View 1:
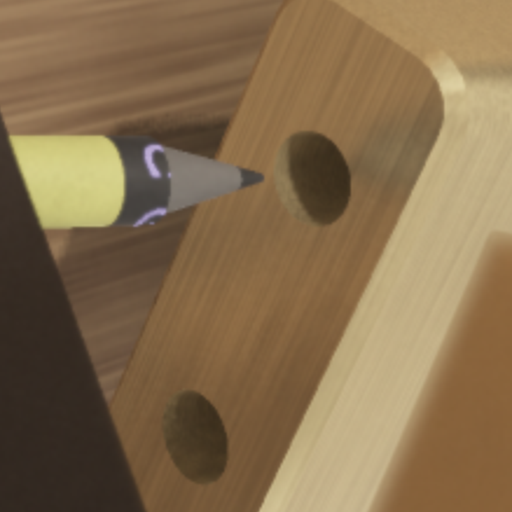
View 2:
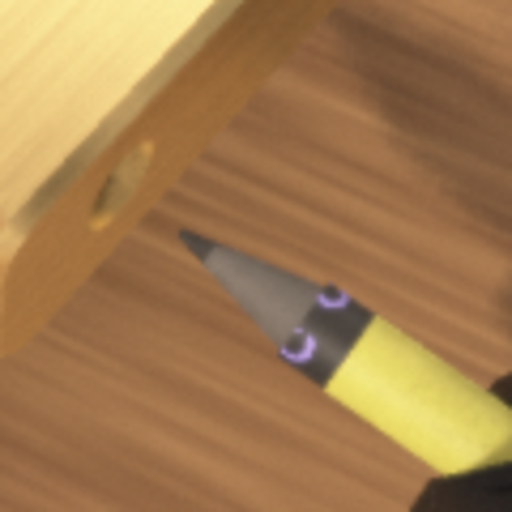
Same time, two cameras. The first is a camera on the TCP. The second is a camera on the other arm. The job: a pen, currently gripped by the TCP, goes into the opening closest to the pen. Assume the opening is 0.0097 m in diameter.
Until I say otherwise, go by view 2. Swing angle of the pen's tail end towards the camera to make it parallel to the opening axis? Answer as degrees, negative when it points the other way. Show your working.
If it were straight, the pen would be seen about 75° from end-on
It's seen about 88° from end-on
Its tail end leans 88 - 75 = 13° farther from the camera, so its leading end points closer to the camera
Answer: 13
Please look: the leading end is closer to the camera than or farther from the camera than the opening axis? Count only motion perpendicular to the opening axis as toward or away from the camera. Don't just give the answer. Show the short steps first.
View 2: leading end at [179, 232], opening at [120, 186]
View 1: leading end at [261, 177], opening at [311, 178]
Let g be the gap along the axis, d the offset away from view 2's camera, and s the offset downward in view 2
s ≈ 0.4 mm
In view 2 it looks 6.8 mm out along the axis: 0.96 g + 0.28 d = 6.8
In view 1 it looks 4.8 mm out along the axis: 0.62 g + 0.76 d - 0.18 s = 4.8
Solving: g = 6.8 mm, d = 0.8 mm
Answer: farther
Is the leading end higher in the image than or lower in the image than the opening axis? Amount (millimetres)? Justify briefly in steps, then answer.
Leading end at [179, 232], opening at [120, 186]
Gap along the axis ≈ 6.9 mm
Pushed straight in, it lands at [120, 191]
Its miss has a component of 4.4 px down in the image
Scale that way ≈ 10.88 px/mm
Offset = 4.4 / 10.88 = 0.4 mm
Answer: lower, 0.4 mm
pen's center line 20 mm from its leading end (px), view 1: [89, 180]
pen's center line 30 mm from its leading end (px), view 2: [453, 424]
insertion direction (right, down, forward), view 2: [-0.77, -0.53, 0.35]
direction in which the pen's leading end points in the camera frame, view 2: [-0.81, -0.57, 0.14]
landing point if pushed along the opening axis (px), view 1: [305, 173]
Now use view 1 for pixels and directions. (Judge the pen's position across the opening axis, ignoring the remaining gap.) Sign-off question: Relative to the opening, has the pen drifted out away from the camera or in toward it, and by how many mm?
Out away from the camera, 0.7 mm
